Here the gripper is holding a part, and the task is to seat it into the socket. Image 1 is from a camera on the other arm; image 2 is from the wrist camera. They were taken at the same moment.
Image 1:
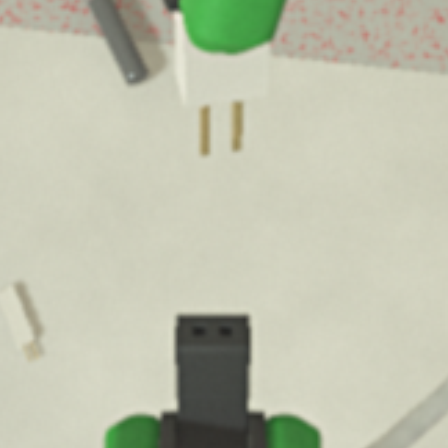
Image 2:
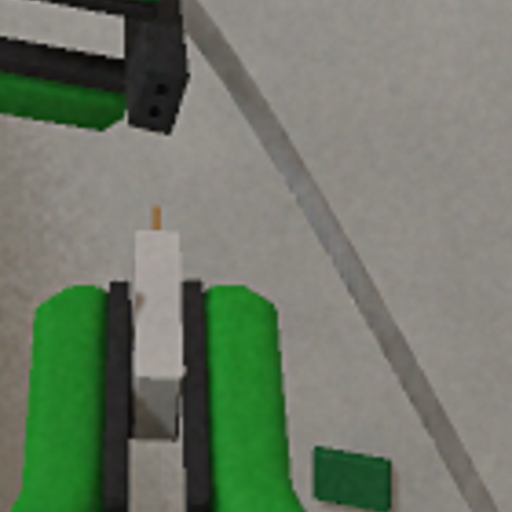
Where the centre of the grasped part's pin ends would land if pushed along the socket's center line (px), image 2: (147, 104)
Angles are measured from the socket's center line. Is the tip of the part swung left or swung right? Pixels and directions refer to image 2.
It's swung right.
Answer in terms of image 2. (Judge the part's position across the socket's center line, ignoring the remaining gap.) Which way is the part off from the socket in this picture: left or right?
left
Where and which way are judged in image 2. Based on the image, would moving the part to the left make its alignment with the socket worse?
Yes
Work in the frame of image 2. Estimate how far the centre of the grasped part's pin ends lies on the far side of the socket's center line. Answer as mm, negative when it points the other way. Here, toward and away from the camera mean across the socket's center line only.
+0.2
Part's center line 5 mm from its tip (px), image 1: (221, 101)
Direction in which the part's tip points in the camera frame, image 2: [-0.02, -0.44, 0.90]
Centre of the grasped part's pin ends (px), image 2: (155, 223)
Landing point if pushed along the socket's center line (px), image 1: (219, 338)
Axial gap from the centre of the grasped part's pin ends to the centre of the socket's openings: 23.2 mm
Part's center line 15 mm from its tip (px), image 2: (155, 321)
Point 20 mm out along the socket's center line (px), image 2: (166, 201)
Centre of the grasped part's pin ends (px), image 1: (220, 150)
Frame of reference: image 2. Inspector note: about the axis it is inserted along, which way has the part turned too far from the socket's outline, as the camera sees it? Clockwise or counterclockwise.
counterclockwise
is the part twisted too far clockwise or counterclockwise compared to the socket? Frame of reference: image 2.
counterclockwise
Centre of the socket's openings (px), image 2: (158, 101)
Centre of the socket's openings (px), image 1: (212, 329)
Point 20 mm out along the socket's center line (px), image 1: (212, 172)
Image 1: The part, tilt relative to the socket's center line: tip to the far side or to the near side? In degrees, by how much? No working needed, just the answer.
2° to the far side
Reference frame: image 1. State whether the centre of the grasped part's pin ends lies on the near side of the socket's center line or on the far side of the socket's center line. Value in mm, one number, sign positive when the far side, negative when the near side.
-1.0
